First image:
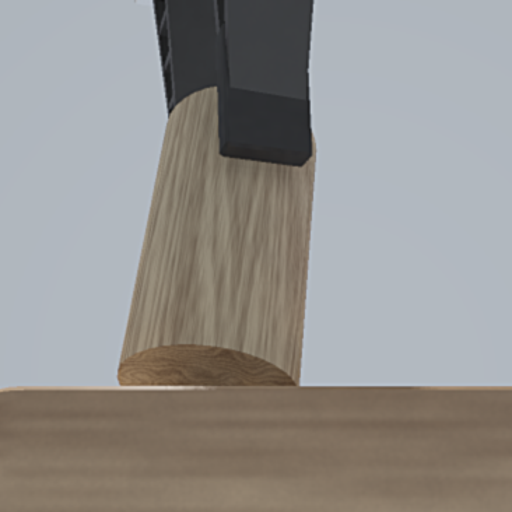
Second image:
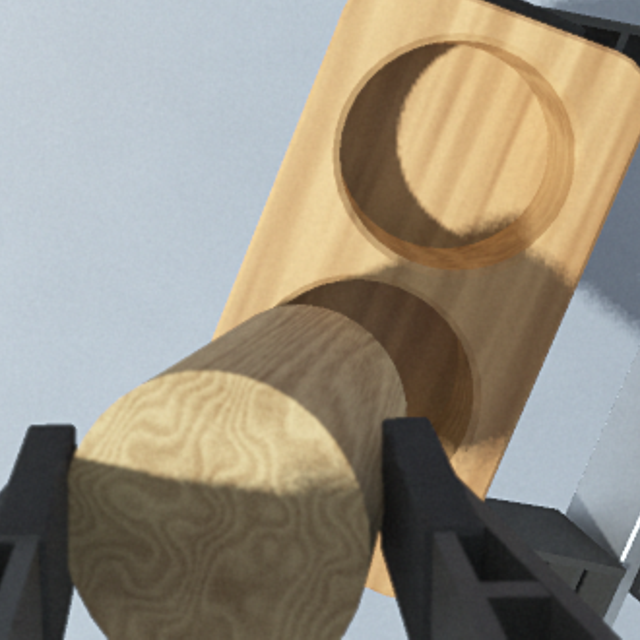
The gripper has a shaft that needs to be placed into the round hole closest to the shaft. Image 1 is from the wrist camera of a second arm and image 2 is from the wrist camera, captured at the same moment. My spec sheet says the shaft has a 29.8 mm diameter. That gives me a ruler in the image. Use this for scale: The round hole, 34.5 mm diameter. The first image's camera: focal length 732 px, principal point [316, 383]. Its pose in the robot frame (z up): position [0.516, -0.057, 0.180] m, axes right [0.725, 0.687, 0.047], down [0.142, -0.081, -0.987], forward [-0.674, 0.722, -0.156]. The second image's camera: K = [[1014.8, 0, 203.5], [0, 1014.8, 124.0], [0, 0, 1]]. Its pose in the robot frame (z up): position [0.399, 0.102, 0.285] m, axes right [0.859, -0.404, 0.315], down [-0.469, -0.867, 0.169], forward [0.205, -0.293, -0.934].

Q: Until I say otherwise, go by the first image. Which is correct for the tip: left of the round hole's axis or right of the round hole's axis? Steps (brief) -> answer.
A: Tip at [209, 389], round hole at [217, 429]
Gap along the axis ≈ 8.7 mm
Pushed straight in, it lands at [206, 441]
Its miss has a component of 10.6 px left
Scale that way ≈ 6.46 px/mm
Offset = 10.6 / 6.46 = 1.6 mm
=> Left
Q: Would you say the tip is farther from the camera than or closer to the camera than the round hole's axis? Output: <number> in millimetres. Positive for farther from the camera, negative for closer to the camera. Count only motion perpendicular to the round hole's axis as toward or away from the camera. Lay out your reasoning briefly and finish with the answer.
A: The first image: tip at [209, 389], round hole at [217, 429]
The second image: tip at [301, 408], round hole at [358, 393]
Let g be the gap along the axis, d the offset away from the first image's camera, and s the offset to the right in the first image
s ≈ -1.6 mm
In the first image it looks 6.6 mm out along the axis: 0.97 g - 0.23 d = 6.6
In the second image it looks -8.3 mm across the axis (right is positive): -0.95 d + 0.32 s = -8.3
Solving: g = 8.7 mm, d = 8.2 mm
=> +8.2
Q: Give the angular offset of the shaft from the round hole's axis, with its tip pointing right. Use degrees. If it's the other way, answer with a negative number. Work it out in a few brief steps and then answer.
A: Tip at [209, 389]
30 mm back along its center line: [228, 242]
If it were straight, that would be at [216, 226]
The difference has a component of 13.0 px right
At about 5.61 px/mm, that's 13.0 / 5.61 = 2.3 mm
Its back end leans asin(2.3 / 30) = 4° that way, so its tip points left
=> -4
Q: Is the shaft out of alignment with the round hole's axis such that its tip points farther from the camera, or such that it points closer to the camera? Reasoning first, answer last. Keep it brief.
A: Tip at [209, 389]
30 mm back along its center line: [228, 242]
If it were straight, that would be at [216, 226]
The difference has a component of 12.7 px farther from the camera
At about 2.69 px/mm, that's 12.7 / 2.69 = 4.7 mm
Its back end leans asin(4.7 / 30) = 9° that way, so its tip points closer to the camera
=> Closer
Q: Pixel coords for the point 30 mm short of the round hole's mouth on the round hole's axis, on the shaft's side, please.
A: [225, 250]
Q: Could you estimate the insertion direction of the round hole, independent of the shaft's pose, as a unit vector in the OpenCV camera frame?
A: [0.00, 0.96, -0.29]
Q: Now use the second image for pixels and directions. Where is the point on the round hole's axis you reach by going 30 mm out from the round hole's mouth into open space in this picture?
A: [365, 471]
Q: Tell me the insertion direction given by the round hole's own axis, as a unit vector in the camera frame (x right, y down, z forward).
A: [0.12, -0.06, 0.99]
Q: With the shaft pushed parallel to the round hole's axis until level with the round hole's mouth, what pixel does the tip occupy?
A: [303, 389]
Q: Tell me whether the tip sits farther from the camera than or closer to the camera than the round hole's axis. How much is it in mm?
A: 0.4 mm closer
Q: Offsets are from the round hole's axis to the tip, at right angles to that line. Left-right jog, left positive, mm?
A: -8.3 mm
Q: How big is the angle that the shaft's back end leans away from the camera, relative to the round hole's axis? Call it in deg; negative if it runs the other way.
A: -7
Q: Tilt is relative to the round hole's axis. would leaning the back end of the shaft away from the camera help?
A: yes
